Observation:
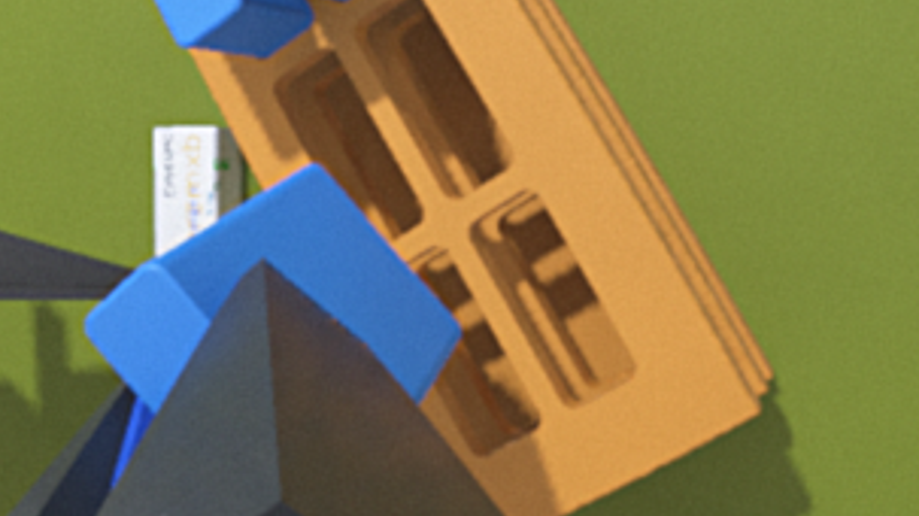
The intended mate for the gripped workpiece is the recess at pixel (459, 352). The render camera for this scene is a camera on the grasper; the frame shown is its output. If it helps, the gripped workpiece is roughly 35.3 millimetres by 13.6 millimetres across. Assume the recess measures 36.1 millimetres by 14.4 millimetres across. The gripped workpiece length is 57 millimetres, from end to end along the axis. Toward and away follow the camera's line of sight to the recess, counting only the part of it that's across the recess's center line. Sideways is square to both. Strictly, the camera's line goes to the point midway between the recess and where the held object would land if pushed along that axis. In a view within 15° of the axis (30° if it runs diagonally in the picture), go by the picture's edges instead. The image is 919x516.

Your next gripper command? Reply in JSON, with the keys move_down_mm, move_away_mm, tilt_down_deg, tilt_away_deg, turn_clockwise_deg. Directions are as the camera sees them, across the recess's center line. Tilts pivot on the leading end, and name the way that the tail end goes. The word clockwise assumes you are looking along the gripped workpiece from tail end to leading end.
{"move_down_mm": 18.0, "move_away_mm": -1.8, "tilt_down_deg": -12, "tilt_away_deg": 3, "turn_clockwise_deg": 8}
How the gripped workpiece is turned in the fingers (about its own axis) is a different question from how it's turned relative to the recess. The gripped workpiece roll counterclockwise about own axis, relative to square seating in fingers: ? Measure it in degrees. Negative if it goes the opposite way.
0
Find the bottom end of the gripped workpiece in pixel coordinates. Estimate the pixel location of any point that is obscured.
[360, 271]
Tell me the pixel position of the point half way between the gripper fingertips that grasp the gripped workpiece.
[245, 356]
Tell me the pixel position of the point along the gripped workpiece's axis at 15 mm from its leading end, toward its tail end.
[330, 301]
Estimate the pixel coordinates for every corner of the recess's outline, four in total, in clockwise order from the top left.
[375, 280], [442, 240], [547, 425], [476, 462]
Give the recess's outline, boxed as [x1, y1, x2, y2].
[375, 240, 547, 462]
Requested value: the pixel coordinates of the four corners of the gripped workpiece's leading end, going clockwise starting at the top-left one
[260, 212], [315, 162], [463, 331], [404, 377]
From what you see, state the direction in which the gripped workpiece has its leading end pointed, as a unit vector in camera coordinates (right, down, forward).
[0.29, -0.14, 0.95]
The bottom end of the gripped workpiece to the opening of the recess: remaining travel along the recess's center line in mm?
22.6 mm
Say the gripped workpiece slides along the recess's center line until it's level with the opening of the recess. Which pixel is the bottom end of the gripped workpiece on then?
[413, 258]
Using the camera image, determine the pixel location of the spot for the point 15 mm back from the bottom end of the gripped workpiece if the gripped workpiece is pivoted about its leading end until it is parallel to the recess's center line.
[318, 282]
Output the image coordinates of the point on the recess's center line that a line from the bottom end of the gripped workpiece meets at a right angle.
[412, 377]
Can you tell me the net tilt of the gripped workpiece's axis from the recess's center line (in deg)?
12°
